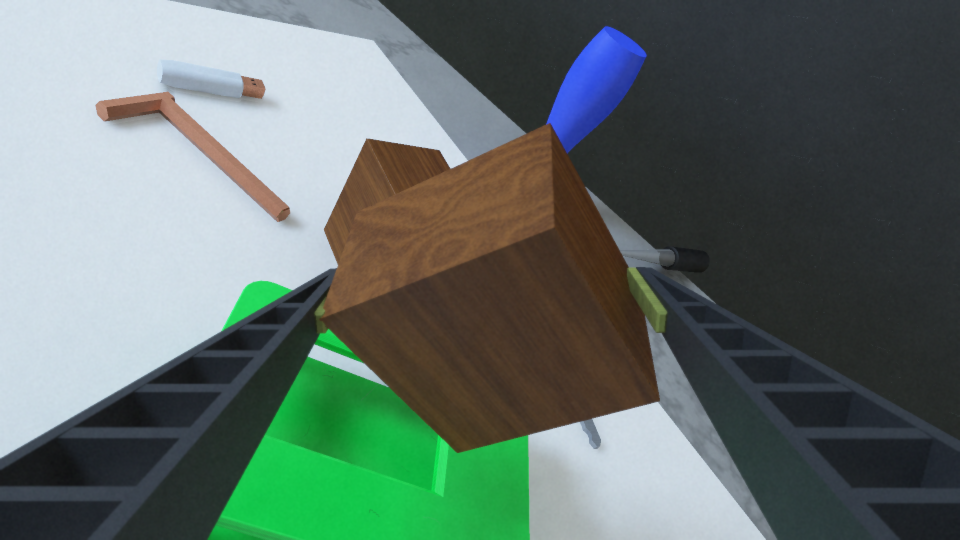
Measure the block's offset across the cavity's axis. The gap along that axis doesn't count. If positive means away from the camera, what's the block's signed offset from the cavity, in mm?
-7.8 mm
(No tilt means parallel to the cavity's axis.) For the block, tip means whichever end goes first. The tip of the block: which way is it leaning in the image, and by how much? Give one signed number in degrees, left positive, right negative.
31°
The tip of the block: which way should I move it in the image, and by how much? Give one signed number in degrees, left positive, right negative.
-31°
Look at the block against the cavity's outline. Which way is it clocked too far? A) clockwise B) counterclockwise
B
